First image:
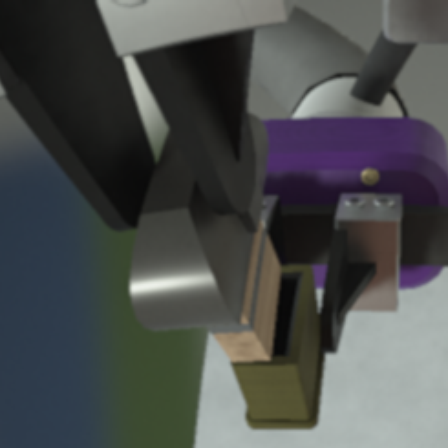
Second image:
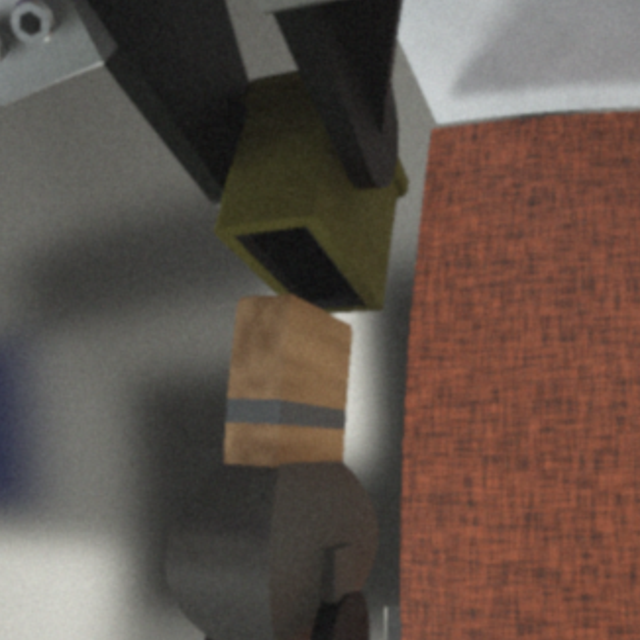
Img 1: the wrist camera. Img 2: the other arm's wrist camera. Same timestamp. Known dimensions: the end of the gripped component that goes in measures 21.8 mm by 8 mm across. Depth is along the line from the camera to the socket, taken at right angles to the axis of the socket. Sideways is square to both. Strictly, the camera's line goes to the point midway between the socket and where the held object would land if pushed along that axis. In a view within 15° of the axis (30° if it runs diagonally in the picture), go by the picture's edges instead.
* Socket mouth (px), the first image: (273, 312)
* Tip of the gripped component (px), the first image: (257, 315)
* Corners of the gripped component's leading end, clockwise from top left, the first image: (246, 274), (280, 272), (270, 359), (234, 361)
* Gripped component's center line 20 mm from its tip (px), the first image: (229, 261)
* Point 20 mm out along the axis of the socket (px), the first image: (257, 244)
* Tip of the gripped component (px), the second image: (300, 311)
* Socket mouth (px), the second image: (306, 273)
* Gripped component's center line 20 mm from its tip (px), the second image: (289, 454)
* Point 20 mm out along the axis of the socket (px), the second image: (287, 415)
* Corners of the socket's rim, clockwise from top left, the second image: (243, 238), (302, 230), (359, 303), (309, 307)
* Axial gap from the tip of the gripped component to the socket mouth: 4 mm
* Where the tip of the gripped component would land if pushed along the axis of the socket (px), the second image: (304, 287)
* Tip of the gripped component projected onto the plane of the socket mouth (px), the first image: (261, 327)

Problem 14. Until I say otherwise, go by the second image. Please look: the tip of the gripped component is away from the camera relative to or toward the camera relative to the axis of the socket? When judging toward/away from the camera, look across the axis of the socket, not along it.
Away

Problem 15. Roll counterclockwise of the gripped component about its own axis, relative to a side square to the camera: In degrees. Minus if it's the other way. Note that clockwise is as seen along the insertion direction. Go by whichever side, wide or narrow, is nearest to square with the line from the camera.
27

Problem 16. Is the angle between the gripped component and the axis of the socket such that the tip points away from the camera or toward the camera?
Toward
